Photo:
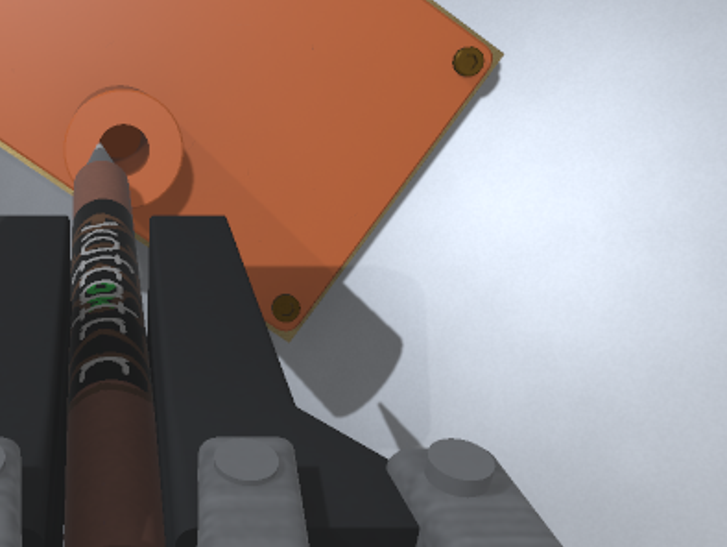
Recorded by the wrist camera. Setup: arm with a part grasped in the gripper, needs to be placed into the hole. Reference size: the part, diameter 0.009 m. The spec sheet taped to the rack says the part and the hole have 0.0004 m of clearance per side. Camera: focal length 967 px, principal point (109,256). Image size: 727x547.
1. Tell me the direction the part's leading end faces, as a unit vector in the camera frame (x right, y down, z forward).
[-0.02, -0.43, 0.90]
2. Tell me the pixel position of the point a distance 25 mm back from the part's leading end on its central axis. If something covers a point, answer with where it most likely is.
(101,197)
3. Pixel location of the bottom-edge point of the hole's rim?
(123,176)
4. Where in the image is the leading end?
(99,145)
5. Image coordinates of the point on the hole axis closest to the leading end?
(124,153)
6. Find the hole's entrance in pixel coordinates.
(123,150)
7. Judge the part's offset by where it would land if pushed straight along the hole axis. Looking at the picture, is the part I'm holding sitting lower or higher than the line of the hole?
higher
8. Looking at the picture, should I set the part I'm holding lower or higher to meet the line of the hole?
lower
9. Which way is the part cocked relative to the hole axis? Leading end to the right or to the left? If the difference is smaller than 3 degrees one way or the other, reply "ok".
ok
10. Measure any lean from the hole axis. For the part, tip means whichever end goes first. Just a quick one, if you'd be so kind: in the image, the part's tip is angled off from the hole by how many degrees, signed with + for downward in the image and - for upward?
-14.6°
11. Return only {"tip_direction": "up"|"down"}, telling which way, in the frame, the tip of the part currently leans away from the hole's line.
{"tip_direction": "up"}
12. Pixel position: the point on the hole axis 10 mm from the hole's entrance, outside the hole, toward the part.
(125,155)
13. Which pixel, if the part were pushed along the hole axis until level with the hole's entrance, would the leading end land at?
(99,142)
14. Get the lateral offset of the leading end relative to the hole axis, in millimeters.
4.8
